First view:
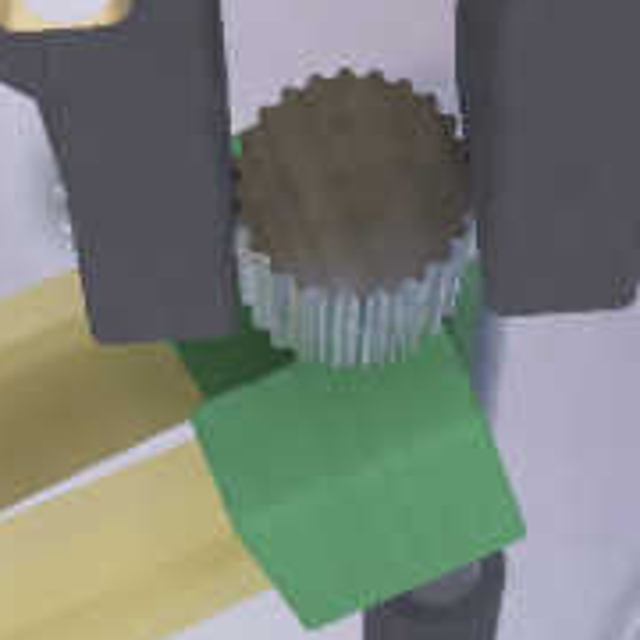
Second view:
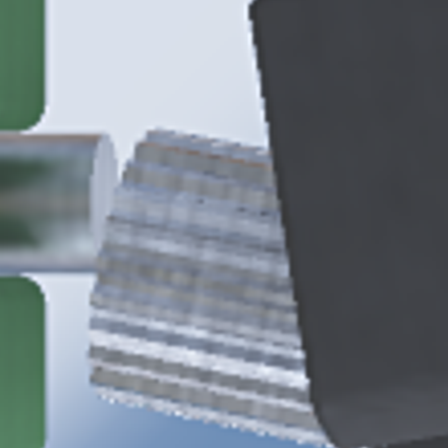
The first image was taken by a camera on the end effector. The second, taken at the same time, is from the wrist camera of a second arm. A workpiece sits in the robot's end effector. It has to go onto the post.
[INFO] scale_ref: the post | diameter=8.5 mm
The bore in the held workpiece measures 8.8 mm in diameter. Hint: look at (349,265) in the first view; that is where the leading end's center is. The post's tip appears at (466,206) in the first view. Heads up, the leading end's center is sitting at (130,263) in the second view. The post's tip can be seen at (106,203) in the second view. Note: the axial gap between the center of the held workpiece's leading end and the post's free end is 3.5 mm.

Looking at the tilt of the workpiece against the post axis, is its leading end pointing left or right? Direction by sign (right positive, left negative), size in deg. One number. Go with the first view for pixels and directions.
-1.7
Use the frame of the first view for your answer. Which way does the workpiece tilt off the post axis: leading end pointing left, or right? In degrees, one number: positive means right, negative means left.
-1.7
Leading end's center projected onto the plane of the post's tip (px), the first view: (349,291)
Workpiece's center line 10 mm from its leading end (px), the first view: (352,211)
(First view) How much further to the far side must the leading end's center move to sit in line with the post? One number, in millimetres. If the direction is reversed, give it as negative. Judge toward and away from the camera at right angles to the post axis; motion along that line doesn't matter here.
7.1
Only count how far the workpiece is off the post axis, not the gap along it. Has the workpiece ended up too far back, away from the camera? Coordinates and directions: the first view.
No
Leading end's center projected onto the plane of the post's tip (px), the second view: (69,263)
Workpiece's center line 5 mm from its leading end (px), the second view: (217,280)
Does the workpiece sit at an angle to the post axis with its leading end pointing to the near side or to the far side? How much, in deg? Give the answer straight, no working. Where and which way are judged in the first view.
Far side, 11.0°
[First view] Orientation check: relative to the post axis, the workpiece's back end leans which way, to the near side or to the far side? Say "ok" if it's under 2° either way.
Near side
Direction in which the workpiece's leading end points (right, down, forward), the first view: [0.04, 0.22, 0.97]
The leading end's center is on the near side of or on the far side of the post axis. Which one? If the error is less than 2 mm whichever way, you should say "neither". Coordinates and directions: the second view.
Near side
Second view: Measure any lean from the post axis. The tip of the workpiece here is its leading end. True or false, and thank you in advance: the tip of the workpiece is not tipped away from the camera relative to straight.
False
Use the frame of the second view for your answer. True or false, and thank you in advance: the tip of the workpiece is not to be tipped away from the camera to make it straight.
True
